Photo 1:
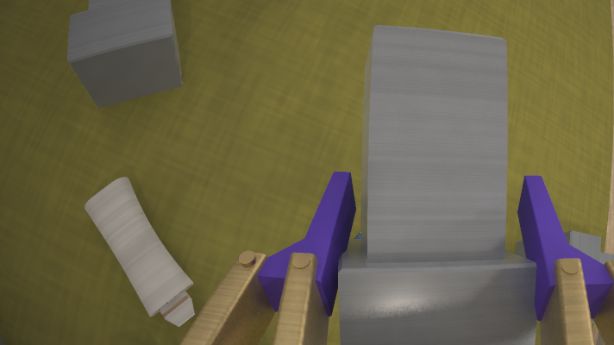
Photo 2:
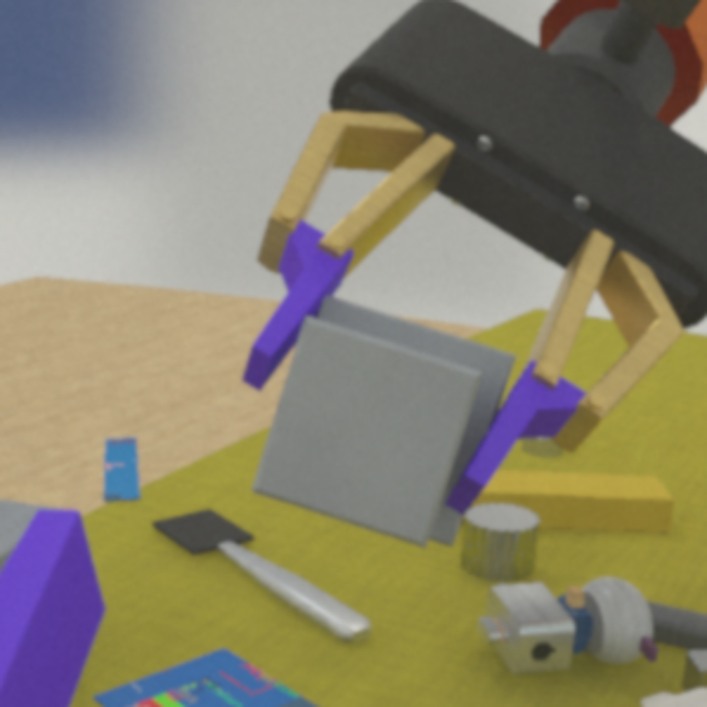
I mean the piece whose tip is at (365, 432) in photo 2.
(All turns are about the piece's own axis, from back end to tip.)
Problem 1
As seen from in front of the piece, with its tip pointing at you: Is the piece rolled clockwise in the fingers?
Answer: No
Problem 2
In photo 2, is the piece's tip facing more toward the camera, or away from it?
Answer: Toward
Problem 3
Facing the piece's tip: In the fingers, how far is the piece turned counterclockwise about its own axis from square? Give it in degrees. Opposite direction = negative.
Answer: 13.4
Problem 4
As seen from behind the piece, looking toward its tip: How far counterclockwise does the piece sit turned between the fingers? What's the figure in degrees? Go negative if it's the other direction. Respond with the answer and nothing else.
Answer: -13.4
